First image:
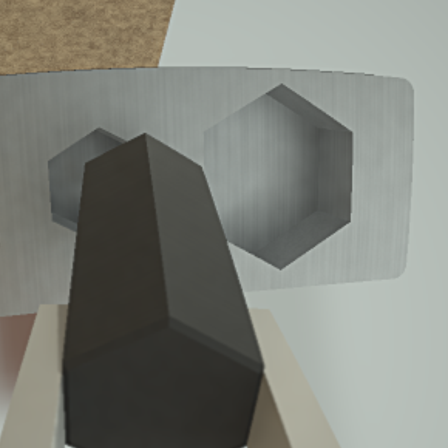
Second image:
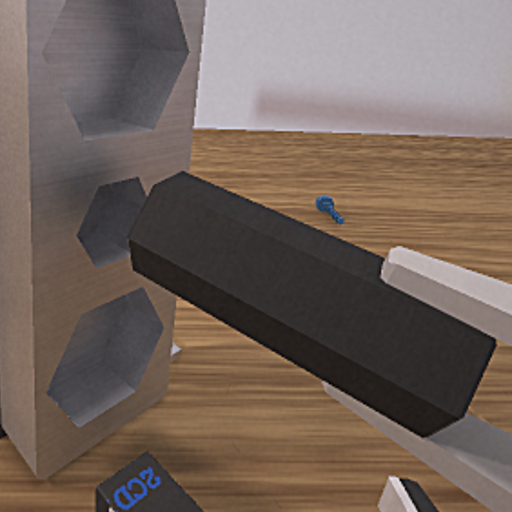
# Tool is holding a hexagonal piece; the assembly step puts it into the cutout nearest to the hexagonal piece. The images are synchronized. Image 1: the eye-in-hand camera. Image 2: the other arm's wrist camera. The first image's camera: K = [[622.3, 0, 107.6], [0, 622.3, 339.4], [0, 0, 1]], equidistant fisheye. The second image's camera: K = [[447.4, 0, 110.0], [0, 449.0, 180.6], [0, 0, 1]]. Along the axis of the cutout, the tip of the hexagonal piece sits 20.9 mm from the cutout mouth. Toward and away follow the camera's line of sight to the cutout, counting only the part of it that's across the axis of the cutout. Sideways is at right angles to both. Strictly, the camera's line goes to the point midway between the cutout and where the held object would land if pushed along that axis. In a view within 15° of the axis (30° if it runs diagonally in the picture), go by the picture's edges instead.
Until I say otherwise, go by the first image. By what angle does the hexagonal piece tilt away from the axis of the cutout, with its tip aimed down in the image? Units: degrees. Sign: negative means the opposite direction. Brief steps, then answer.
Tip at x=142, y=193
50 mm back along its center line: x=149, y=275
If it were straight, that would be at x=189, y=220
The difference has a component of 56.0 px down in the image
At about 4.04 px/mm, that's 56.0 / 4.04 = 13.9 mm
Its back end leans asin(13.9 / 50) = 16° that way, so its tip points up in the image
Final answer: -16

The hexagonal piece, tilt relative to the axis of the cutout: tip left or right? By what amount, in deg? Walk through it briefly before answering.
Tip at x=142, y=193
50 mm back along its center line: x=149, y=275
If it were straight, that would be at x=189, y=220
The difference has a component of 35.0 px left
At about 4.0 px/mm, that's 35.0 / 4.0 = 8.8 mm
Its back end leans asin(8.8 / 50) = 10° that way, so its tip points right
Final answer: right, 10°
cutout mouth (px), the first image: x=102, y=187
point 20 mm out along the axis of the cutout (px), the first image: x=112, y=194
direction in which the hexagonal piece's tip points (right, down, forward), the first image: [0.01, -0.60, 0.80]
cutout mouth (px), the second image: x=117, y=222
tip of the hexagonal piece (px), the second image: x=155, y=218
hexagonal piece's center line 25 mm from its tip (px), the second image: x=215, y=249
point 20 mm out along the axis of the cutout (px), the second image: x=151, y=240
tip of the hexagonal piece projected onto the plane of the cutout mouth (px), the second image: x=118, y=201
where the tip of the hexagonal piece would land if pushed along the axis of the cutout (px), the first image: x=128, y=185
